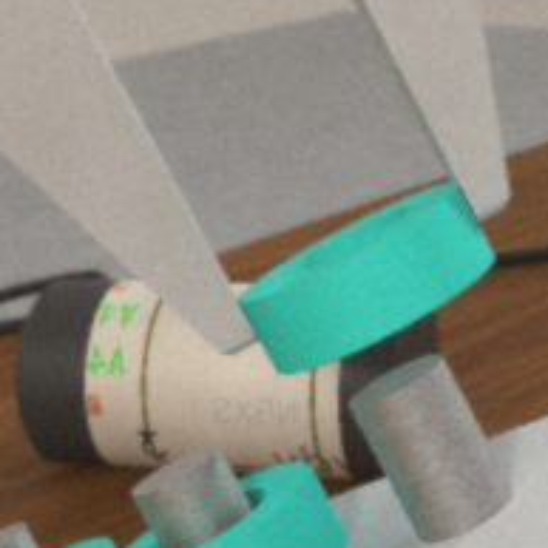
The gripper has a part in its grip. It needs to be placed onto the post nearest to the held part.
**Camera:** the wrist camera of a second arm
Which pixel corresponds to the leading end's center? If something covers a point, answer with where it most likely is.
(385, 313)
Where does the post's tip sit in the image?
(395, 380)
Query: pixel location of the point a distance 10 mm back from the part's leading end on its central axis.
(355, 257)
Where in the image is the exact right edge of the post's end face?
(442, 355)
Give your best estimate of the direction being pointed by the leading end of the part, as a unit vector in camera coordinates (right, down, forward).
[0.47, 0.88, 0.10]
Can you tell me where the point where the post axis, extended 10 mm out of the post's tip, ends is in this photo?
(364, 321)
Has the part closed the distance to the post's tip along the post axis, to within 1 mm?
No
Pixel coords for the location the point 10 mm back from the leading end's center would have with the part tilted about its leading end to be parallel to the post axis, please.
(355, 257)
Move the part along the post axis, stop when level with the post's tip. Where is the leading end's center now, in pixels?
(407, 354)
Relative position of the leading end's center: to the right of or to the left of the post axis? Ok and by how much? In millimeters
Right, 3.4 mm
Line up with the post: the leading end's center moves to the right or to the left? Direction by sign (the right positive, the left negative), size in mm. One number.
-3.4
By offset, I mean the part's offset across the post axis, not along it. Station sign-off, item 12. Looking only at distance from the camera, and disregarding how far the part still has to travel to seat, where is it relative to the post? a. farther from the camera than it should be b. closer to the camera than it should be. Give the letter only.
a
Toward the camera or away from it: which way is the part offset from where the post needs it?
Away
